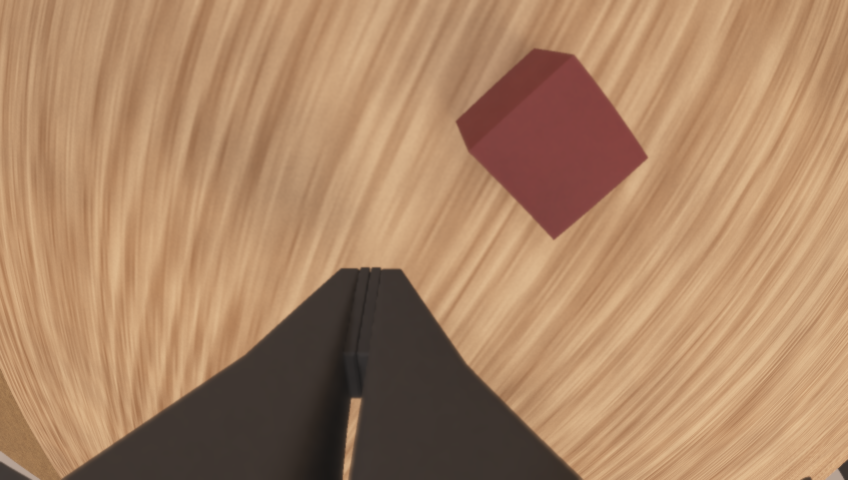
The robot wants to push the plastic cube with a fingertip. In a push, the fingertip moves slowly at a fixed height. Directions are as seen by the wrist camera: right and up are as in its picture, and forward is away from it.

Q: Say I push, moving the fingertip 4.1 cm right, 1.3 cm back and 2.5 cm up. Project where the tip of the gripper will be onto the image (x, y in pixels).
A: [564, 173]

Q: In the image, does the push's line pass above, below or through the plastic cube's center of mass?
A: Below it

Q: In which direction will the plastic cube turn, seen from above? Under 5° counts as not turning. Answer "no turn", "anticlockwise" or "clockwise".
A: anticlockwise

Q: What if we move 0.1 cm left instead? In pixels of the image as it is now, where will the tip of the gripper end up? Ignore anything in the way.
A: [367, 288]
